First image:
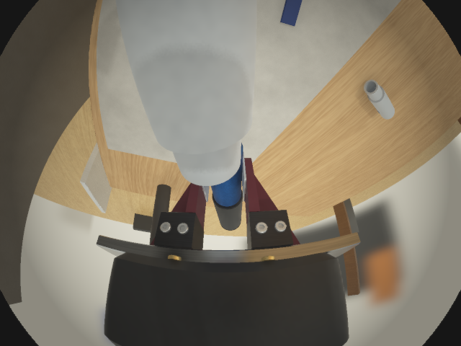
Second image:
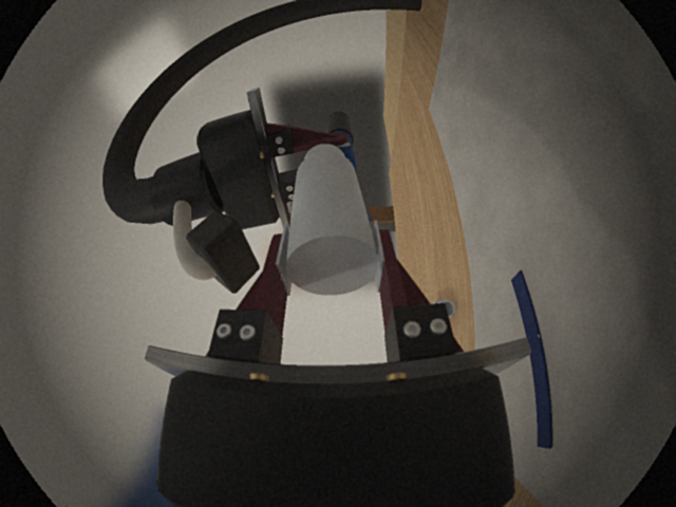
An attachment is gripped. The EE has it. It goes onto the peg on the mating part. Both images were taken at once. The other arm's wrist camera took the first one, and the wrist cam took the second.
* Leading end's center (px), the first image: [209, 160]
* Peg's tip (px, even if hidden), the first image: [222, 145]
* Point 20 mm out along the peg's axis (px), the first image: [218, 113]
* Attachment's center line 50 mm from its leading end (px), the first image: [191, 43]
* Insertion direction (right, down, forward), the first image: [0.03, 0.56, 0.83]
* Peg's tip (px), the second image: [341, 167]
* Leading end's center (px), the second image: [324, 162]
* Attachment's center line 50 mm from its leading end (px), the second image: [327, 204]
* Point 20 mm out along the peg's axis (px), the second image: [341, 181]
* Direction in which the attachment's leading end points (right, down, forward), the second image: [-0.08, -0.73, 0.67]
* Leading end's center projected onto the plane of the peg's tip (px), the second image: [325, 161]
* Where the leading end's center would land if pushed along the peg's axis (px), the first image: [210, 162]

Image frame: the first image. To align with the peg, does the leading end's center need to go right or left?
Right

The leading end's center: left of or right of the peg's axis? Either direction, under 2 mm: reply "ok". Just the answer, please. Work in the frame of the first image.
Left

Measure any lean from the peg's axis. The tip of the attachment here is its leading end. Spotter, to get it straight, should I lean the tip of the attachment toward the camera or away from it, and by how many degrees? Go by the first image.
Away from the camera, 4°

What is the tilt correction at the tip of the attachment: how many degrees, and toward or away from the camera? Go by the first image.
4° away from the camera

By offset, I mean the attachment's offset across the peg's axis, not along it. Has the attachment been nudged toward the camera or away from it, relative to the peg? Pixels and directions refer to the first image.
Toward it

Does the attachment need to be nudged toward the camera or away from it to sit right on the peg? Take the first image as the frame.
Away from it

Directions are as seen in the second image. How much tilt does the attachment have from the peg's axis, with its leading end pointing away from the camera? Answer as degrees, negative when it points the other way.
0

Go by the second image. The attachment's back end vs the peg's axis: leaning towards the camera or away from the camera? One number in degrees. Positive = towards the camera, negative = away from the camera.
0

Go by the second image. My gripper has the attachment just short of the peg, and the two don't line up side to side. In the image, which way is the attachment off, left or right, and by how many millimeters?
Left, 11.2 mm
